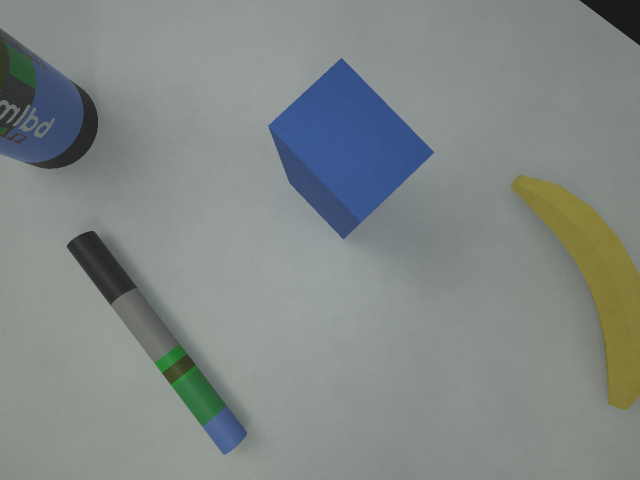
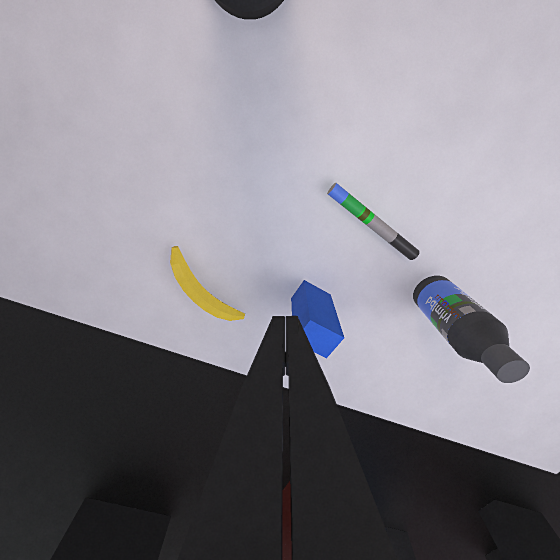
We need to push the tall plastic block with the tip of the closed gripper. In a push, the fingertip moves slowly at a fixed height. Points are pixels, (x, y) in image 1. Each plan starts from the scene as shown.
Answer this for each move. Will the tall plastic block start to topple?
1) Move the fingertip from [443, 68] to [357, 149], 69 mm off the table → Yes
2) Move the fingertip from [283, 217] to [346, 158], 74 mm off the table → Yes
